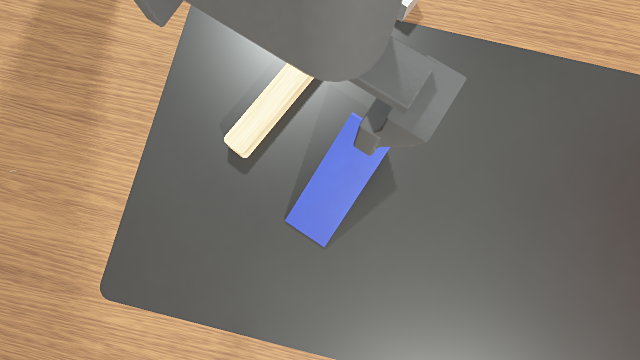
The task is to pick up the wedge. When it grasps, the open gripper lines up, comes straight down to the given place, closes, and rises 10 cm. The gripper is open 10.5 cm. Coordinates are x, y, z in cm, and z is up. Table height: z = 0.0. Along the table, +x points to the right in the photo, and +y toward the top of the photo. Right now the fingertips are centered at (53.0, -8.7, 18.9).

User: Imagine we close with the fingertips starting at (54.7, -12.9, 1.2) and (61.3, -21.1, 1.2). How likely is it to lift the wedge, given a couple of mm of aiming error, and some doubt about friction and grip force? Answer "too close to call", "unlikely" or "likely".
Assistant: unlikely
